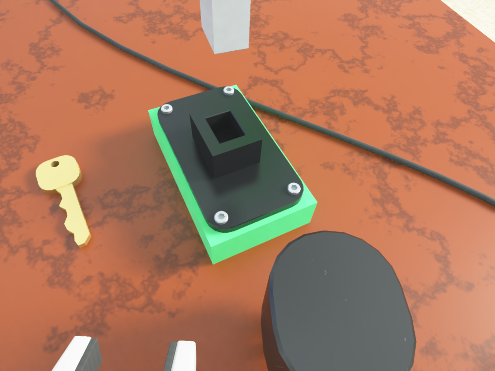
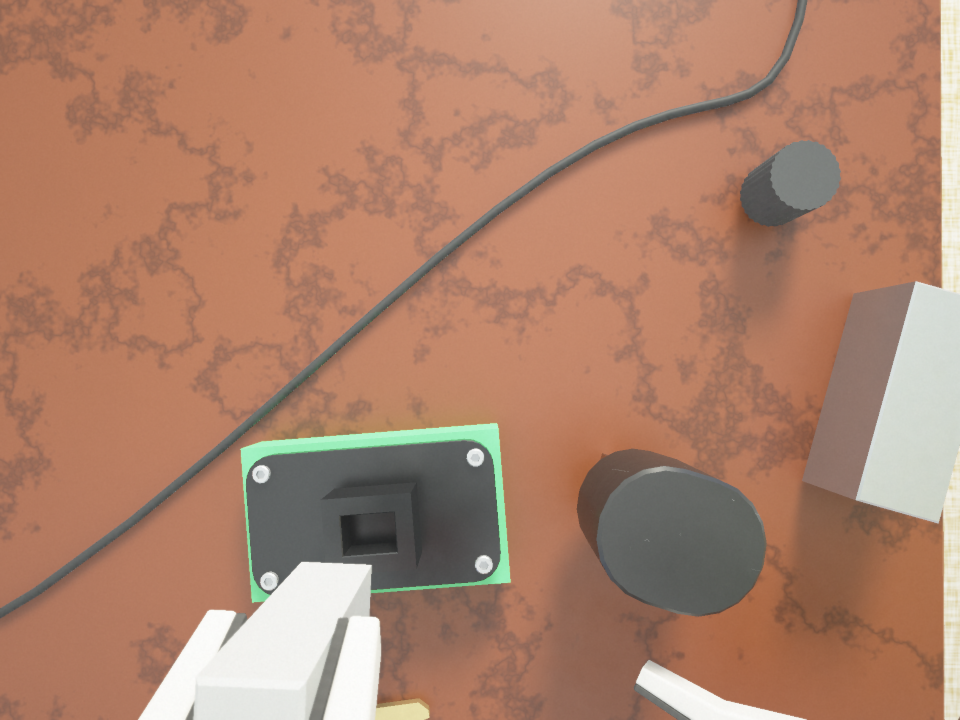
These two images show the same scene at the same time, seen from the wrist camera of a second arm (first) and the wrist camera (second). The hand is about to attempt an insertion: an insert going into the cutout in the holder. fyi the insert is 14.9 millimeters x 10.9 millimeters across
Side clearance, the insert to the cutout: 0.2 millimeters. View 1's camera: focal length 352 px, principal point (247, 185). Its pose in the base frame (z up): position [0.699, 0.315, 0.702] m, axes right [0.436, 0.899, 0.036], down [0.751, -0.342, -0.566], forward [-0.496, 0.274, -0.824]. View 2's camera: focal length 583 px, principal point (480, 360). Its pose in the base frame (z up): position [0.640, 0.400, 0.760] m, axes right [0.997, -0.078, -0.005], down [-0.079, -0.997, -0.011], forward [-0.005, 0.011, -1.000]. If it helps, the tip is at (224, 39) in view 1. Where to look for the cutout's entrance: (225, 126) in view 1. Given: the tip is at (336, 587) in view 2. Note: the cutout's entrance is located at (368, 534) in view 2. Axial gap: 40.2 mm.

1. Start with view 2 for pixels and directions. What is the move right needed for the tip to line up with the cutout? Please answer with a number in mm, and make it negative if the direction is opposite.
-1.0
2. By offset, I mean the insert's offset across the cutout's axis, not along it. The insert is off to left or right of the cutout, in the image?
Right
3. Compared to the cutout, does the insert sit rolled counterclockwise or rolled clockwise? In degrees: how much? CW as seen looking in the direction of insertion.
Clockwise, 7°
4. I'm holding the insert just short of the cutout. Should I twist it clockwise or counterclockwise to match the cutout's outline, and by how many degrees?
Counterclockwise, 7 degrees.
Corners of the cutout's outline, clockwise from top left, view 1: (205, 118), (229, 110), (245, 134), (219, 143)
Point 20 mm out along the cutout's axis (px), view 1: (224, 87)
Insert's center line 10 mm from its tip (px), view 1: (224, 8)
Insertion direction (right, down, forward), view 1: [-0.04, 0.57, 0.82]
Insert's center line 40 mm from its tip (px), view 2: (266, 693)
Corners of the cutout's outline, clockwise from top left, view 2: (340, 516), (393, 512), (396, 552), (343, 556)
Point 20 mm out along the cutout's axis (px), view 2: (352, 557)
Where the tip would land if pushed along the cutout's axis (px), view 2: (372, 533)
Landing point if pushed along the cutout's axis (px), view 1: (226, 127)
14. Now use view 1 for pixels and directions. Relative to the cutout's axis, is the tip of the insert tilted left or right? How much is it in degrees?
0°
